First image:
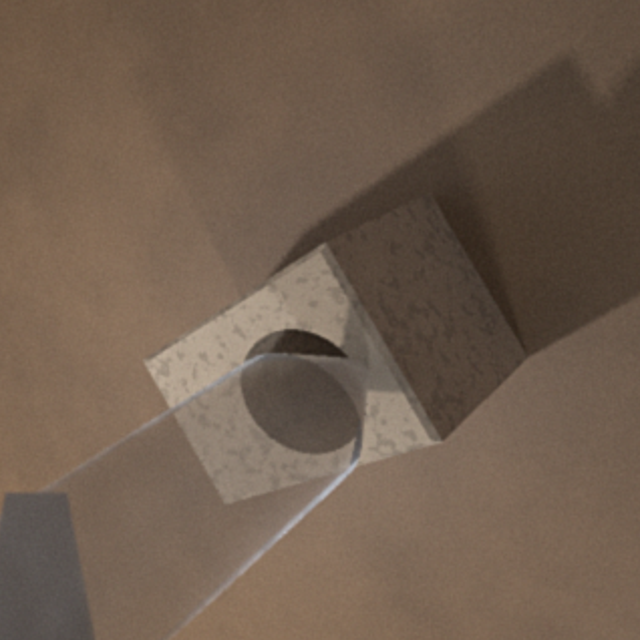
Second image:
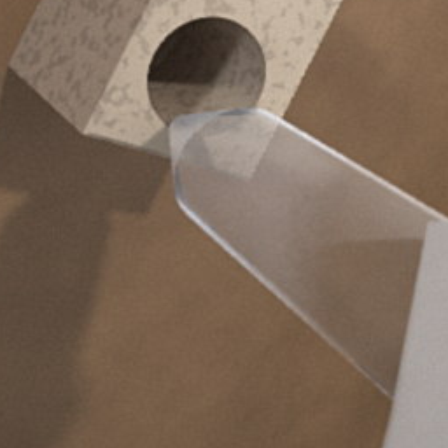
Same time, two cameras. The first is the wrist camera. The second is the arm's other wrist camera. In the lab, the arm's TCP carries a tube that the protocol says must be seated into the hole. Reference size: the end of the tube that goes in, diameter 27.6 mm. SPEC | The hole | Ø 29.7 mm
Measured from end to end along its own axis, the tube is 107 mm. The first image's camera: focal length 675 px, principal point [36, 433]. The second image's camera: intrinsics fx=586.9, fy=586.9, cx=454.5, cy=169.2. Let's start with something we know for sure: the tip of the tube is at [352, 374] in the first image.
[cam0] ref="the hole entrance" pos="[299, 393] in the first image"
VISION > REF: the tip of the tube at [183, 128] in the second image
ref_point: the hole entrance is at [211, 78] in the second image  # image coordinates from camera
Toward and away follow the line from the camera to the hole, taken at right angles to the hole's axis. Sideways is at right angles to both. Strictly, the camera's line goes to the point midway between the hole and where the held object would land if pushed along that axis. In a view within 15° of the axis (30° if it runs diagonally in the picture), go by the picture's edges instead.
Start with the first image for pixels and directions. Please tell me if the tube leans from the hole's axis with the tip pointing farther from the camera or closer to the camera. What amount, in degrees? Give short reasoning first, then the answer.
If it were straight, the tube would be seen about 33° from end-on
It's seen about 34° from end-on
Its rear end leans 34 - 33 = 1° farther from the camera, so its tip points closer to the camera
=> Closer, 1°

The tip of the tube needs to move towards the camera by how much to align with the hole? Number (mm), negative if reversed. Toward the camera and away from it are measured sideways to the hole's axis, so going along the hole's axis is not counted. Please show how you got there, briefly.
The first image: tip at [352, 374], hole at [299, 393]
The second image: tip at [183, 128], hole at [211, 78]
Let g be the gap along the axis, d the offset away from the first image's camera, and s the offset downward in the first image
s ≈ 3.1 mm
In the first image it looks -10.4 mm out along the axis: 0.6 g + 0.8 d - 0.01 s = -10.4
In the second image it looks 1.0 mm out along the axis: 0.55 g - 0.25 d - 0.8 s = 1.0
Solving: g = 0.3 mm, d = -13.2 mm
=> -13.2

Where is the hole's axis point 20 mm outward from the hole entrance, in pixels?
[247, 428]

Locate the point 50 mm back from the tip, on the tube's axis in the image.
[206, 485]

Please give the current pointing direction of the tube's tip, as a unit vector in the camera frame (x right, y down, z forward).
[0.73, -0.41, 0.54]

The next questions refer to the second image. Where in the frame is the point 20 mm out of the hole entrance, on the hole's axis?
[257, 107]

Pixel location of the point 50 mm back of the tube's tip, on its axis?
[308, 219]

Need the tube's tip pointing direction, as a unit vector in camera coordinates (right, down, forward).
[-0.73, -0.39, 0.56]

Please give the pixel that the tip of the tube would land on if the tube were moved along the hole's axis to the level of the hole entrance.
[183, 128]

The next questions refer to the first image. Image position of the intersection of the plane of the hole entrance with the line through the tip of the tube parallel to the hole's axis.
[352, 373]

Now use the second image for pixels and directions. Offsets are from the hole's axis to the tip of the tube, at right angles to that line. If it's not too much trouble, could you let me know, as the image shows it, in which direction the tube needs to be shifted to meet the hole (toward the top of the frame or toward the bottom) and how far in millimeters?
Toward the top of the frame, 13.3 mm

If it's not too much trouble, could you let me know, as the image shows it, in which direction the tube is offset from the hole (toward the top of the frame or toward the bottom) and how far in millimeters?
Toward the bottom of the frame, 13.3 mm
